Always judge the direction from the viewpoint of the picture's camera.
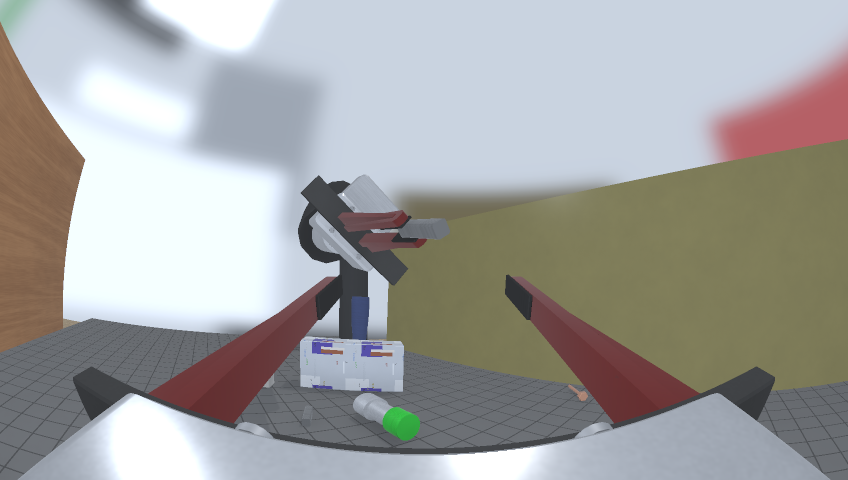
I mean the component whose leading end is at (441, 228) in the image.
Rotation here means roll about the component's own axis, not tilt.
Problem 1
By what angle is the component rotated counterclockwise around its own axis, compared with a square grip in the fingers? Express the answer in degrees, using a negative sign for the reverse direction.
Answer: -19
